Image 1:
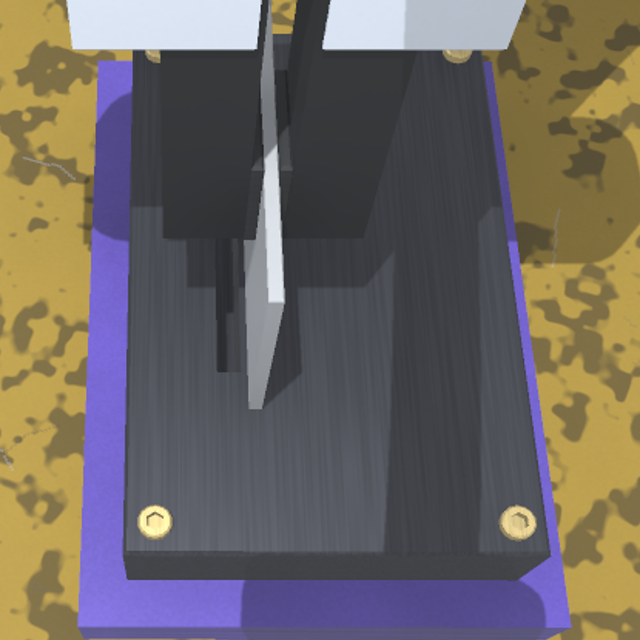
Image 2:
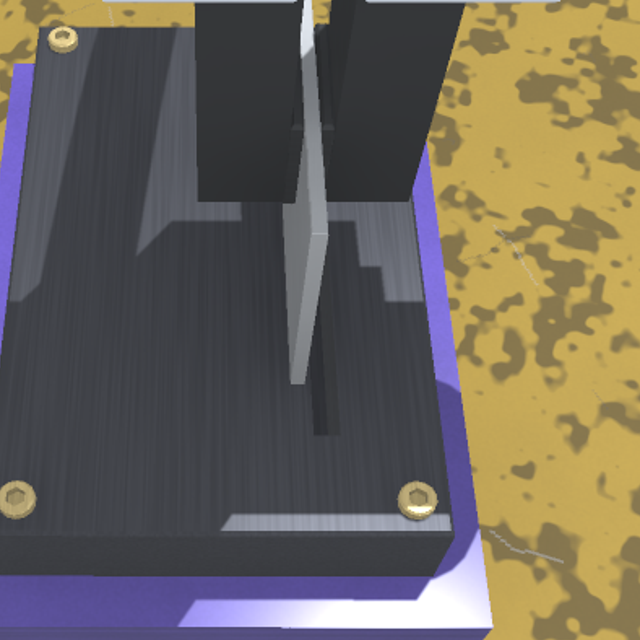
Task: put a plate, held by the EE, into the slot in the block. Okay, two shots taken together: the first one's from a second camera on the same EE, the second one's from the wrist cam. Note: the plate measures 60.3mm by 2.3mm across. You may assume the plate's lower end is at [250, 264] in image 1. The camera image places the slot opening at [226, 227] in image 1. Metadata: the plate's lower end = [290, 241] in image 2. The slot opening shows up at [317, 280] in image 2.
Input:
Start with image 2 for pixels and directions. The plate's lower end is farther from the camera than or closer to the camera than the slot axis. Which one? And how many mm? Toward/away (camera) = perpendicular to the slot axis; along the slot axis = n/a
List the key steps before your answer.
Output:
Image 2: leading end at [290, 241], slot at [317, 280]
Image 1: leading end at [250, 264], slot at [226, 227]
Let g be the gap along the axis, d the offset away from image 2's camera, and s the offset to the right in image 2
s ≈ -5.7 mm
In image 2 it looks 6.0 mm out along the axis: 0.63 g + 0.78 d + 0.02 s = 6.0
In image 1 it looks -6.4 mm out along the axis: 0.58 g - 0.81 d + 0.04 s = -6.4
Solving: g = 0.1 mm, d = 7.7 mm
Final answer: 7.7 mm farther
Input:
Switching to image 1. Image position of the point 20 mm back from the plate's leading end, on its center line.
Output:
[259, 197]
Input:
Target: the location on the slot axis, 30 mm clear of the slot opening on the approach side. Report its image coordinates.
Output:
[236, 115]
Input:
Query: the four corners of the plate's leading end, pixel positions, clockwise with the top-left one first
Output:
[240, 136], [252, 136], [261, 407], [248, 407]
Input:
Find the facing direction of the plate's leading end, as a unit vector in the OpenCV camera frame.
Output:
[0.00, 0.33, 0.94]
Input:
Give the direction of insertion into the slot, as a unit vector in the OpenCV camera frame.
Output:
[0.00, 0.33, 0.94]
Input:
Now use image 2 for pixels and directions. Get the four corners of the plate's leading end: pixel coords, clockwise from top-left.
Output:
[278, 120], [290, 120], [304, 383], [290, 383]
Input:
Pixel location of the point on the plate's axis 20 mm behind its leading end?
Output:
[299, 157]
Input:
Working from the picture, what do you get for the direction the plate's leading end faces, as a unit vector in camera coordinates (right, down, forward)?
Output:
[0.00, 0.46, 0.89]
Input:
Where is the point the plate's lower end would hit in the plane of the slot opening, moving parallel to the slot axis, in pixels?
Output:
[290, 242]
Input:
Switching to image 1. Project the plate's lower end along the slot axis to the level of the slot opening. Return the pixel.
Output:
[250, 265]
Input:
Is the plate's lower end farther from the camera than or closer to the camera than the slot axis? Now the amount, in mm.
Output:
7.9 mm closer
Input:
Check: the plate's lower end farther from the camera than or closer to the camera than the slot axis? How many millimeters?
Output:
7.9 mm closer
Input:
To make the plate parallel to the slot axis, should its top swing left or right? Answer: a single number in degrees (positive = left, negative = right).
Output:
0
